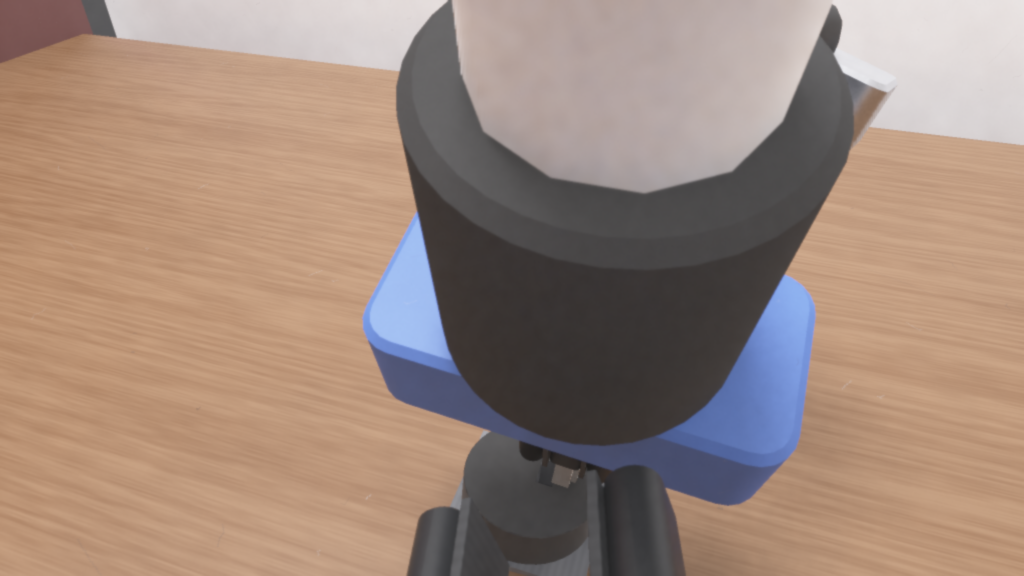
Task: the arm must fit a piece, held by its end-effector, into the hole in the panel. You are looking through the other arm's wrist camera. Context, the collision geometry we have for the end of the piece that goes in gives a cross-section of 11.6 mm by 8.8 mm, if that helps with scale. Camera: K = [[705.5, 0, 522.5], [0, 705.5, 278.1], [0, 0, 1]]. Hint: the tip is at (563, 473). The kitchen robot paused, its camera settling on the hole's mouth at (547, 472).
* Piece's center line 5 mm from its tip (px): (565, 465)
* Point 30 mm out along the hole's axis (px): (557, 421)
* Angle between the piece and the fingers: 20°
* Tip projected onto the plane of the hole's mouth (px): (562, 477)
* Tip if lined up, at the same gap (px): (548, 468)
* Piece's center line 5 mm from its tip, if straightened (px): (565, 465)
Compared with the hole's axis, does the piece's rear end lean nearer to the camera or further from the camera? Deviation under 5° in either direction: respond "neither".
neither
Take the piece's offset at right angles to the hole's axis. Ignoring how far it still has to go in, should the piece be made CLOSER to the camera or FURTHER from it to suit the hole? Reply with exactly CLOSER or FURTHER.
FURTHER
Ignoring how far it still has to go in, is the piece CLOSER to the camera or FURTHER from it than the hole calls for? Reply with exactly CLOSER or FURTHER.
CLOSER
